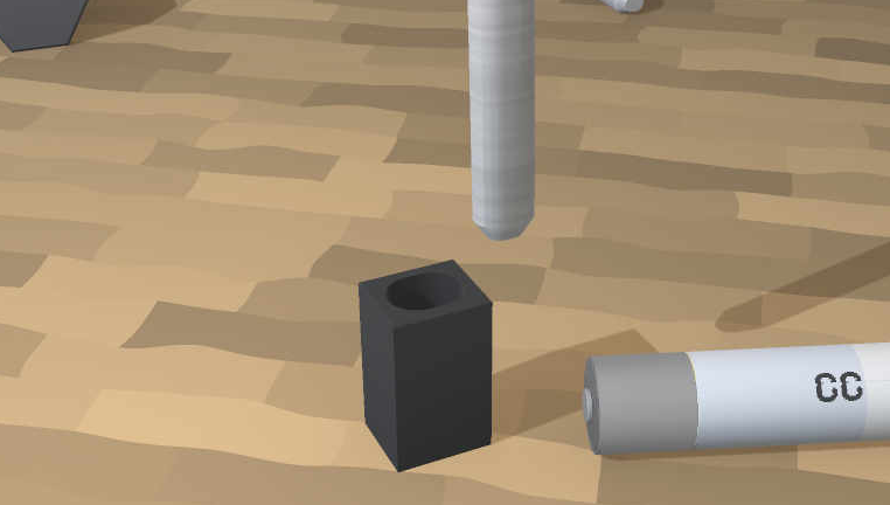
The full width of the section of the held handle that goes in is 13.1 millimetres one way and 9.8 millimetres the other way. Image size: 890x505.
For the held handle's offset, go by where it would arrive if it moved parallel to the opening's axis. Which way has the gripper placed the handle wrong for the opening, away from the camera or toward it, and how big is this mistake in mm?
Away from the camera, 7 mm.
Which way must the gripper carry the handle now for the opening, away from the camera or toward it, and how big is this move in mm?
Toward the camera, 7 mm.
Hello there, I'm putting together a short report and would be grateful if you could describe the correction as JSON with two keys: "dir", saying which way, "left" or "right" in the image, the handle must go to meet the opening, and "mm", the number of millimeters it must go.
{"dir": "left", "mm": 16}
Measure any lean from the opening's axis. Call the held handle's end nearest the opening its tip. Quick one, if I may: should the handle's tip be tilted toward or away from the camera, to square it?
Away
